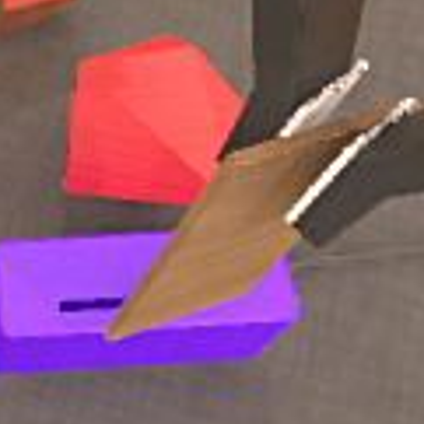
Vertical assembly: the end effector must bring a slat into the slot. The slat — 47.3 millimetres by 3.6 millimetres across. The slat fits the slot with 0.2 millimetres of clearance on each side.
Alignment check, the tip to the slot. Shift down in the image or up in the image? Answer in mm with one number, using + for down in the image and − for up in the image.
-9.2
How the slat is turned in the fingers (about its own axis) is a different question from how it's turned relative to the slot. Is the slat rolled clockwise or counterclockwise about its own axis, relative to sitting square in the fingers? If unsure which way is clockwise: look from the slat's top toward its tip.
Clockwise
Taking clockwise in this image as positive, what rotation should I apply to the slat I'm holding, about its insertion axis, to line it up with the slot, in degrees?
+17°
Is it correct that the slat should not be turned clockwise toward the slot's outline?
No
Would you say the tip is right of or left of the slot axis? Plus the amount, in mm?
7.7 mm right
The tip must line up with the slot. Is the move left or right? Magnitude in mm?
7.7 mm left
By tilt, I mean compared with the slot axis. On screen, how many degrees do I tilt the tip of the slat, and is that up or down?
3°, up
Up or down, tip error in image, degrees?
Down 3°
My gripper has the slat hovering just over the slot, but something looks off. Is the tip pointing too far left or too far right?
Too far left.
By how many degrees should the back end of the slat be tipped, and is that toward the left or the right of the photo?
4°, toward the left.
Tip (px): x=174, y=313
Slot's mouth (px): x=134, y=302
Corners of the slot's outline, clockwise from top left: x=58, y=300, x=208, y=291, x=210, y=303, x=60, y=312
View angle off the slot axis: 28°
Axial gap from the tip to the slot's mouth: 12.5 mm
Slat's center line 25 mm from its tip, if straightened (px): x=202, y=278
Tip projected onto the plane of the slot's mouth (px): x=162, y=329
